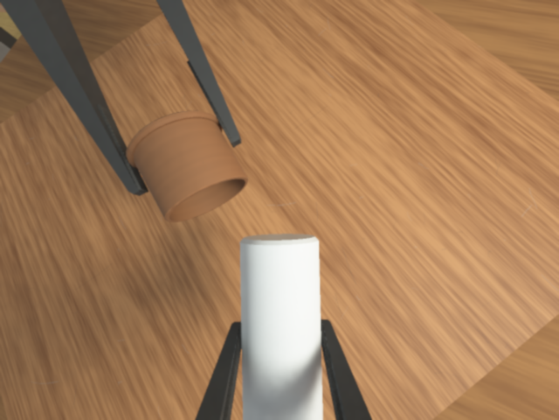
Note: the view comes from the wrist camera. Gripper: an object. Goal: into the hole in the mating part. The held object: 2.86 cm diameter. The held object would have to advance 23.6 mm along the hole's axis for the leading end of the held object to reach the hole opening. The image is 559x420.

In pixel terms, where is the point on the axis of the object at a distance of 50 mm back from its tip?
(282, 374)
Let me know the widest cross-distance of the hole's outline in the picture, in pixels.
84 px
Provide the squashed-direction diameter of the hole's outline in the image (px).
22 px
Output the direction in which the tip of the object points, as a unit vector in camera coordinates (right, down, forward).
[-0.02, -1.00, 0.02]
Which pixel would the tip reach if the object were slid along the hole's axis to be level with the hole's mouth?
(247, 182)
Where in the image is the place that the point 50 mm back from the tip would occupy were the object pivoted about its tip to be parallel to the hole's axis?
(350, 360)
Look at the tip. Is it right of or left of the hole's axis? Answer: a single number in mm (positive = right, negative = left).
15
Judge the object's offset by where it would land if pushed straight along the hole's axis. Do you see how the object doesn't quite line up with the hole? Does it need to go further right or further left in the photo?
It needs to go further left.
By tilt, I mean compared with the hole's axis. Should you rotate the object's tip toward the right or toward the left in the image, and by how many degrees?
Toward the left, 28°
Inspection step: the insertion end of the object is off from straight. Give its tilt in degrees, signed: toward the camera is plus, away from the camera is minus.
8°
